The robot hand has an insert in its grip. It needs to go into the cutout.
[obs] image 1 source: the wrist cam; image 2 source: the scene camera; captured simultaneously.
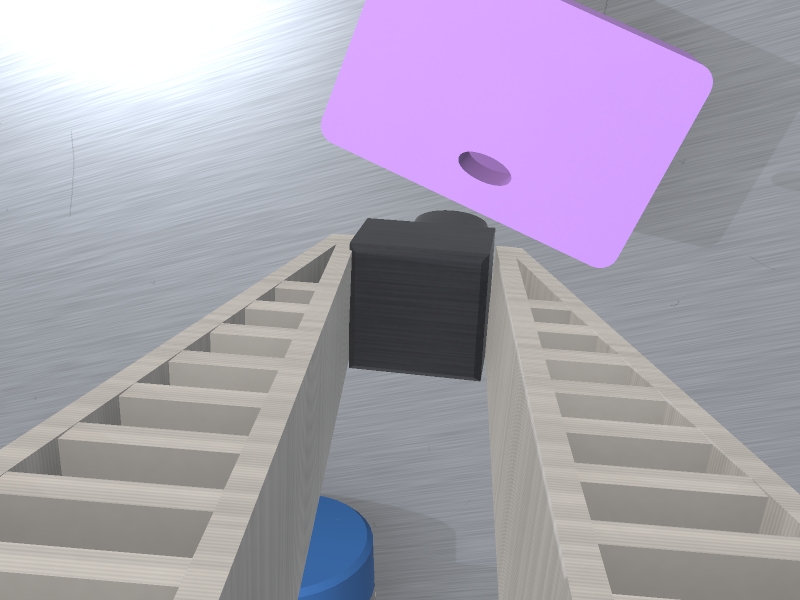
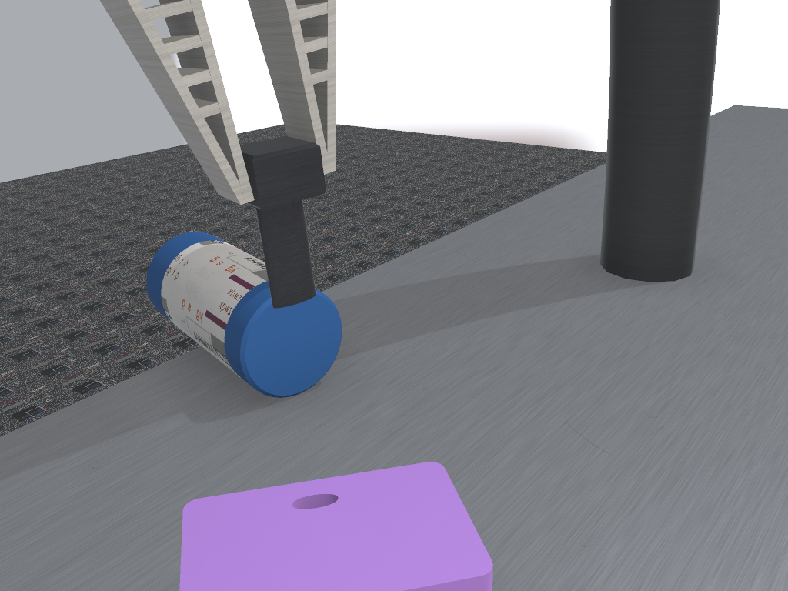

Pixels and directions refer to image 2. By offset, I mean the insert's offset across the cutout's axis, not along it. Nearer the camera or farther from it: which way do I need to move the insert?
Farther from it.
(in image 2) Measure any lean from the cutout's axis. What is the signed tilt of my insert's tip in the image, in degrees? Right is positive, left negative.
4°
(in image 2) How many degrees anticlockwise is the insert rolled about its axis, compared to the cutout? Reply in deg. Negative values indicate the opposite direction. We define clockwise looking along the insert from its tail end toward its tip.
21
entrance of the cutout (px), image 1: (484, 168)
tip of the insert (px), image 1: (451, 224)
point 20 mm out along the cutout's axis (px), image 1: (473, 184)
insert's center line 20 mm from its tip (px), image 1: (437, 258)
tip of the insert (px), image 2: (294, 300)
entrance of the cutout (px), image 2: (315, 501)
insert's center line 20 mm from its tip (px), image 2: (284, 234)
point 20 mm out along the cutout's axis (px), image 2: (310, 449)
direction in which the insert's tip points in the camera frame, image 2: [0.10, 0.92, 0.38]
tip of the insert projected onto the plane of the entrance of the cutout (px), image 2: (312, 511)
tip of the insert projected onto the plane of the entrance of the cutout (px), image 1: (497, 154)
